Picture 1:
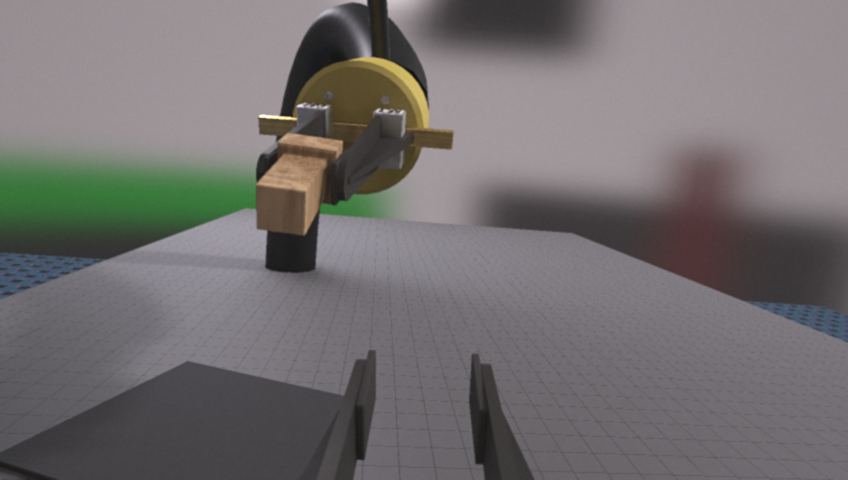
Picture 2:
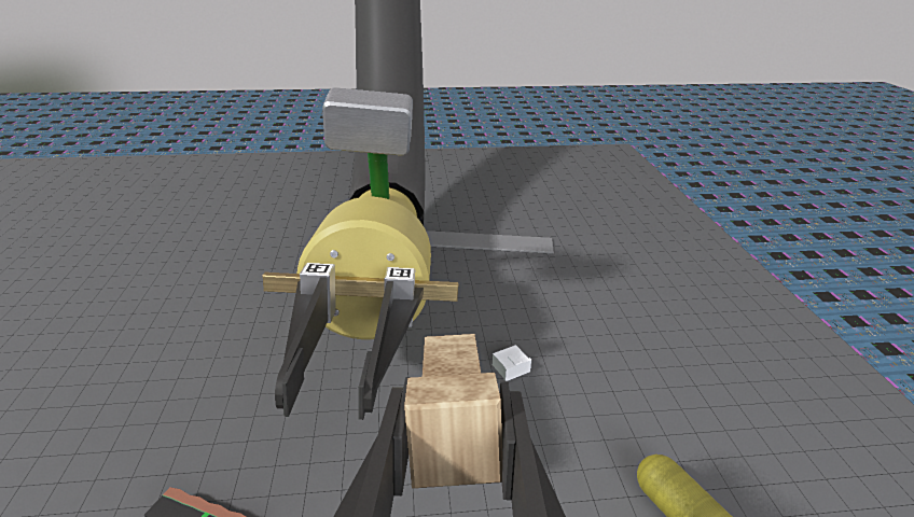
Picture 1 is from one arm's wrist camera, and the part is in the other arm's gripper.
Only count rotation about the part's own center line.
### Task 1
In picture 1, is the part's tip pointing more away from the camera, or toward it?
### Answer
Toward
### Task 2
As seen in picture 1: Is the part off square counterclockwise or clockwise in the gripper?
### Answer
Clockwise
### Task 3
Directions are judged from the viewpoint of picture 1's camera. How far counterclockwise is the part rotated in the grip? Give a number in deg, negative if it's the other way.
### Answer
-4.7
